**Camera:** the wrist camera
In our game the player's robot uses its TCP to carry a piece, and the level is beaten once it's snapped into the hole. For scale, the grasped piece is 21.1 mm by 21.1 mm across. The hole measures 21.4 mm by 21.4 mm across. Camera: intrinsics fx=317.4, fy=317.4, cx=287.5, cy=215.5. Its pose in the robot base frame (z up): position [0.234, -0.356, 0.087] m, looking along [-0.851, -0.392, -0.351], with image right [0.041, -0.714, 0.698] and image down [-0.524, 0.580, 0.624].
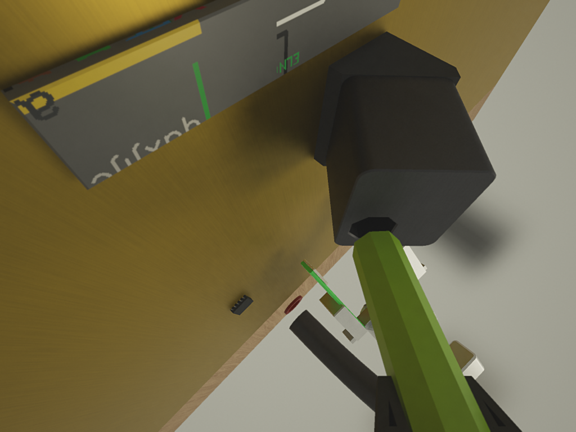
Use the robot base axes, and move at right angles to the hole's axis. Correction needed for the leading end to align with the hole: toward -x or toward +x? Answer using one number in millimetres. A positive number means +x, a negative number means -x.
-2
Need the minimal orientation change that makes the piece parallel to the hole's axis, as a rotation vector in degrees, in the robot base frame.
[-1, -15, 14]
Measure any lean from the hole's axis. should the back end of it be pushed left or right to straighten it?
left
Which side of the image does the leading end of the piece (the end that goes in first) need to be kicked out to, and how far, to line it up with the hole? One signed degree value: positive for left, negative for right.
-8°
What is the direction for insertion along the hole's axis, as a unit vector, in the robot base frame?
[0.00, -0.69, -0.73]
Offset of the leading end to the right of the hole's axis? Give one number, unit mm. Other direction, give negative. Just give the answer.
0
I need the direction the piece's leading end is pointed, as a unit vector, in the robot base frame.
[-0.35, -0.63, -0.69]
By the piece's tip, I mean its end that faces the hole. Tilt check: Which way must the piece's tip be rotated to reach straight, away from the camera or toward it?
The tip must be rotated 19° toward the camera.
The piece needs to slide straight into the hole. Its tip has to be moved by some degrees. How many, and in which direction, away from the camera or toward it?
19 degrees, toward the camera.
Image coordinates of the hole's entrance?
(372, 229)
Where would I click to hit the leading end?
(375, 247)
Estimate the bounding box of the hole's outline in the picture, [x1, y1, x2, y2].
[349, 217, 395, 239]
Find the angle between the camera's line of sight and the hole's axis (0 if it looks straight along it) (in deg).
62°
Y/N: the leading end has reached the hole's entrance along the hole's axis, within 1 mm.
No
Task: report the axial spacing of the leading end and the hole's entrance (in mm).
11 mm
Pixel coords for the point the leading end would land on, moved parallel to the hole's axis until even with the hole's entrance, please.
(371, 227)
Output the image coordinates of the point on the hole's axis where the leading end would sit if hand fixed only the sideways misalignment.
(375, 249)
